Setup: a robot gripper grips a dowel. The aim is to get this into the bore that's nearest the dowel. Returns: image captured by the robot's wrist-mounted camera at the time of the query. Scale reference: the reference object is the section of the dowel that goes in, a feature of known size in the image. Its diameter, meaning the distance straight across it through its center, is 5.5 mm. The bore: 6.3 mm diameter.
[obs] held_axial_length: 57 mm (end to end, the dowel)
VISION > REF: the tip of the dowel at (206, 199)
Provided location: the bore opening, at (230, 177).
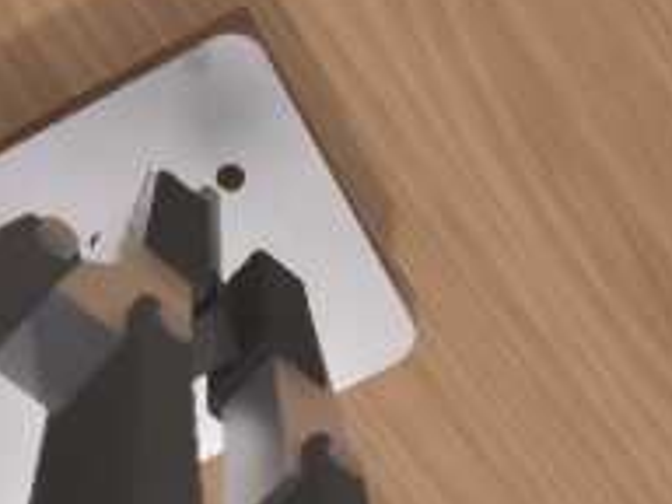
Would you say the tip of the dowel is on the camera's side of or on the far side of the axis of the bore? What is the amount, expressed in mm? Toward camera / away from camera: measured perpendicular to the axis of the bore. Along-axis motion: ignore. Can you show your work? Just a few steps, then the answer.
Tip at (206, 199), bore at (230, 177)
Gap along the axis ≈ 18.2 mm
Pushed straight in, it lands at (206, 170)
Its miss has a component of 7.7 px towards the camera
Scale that way ≈ 4.49 px/mm
Offset = 7.7 / 4.49 = 1.7 mm
Answer: camera's side, 1.7 mm

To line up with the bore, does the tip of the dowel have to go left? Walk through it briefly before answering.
Tip at (206, 199), bore at (230, 177)
Gap along the axis ≈ 18.2 mm
Pushed straight in, it lands at (206, 170)
Its miss has a component of 23.8 px left
Scale that way ≈ 4.68 px/mm
Offset = 23.8 / 4.68 = 5.1 mm
Answer: no

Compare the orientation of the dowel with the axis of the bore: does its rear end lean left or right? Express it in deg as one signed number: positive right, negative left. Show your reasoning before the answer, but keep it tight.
Tip at (206, 199)
50 mm back along its center line: (204, 318)
If it were straight, that would be at (205, 319)
The difference has a component of 0.9 px left
At about 7.18 px/mm, that's 0.9 / 7.18 = 0.1 mm
Its rear end leans asin(0.1 / 50) = 0° that way
Answer: 0

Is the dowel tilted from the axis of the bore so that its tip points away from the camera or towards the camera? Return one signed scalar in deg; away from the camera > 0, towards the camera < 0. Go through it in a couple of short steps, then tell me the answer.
Tip at (206, 199)
50 mm back along its center line: (204, 318)
If it were straight, that would be at (205, 319)
The difference has a component of 1.0 px towards the camera
At about 6.67 px/mm, that's 1.0 / 6.67 = 0.1 mm
Its rear end leans asin(0.1 / 50) = 0° that way
Answer: 0
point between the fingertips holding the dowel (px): (208, 256)
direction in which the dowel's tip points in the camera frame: [-0.01, -0.18, 0.98]
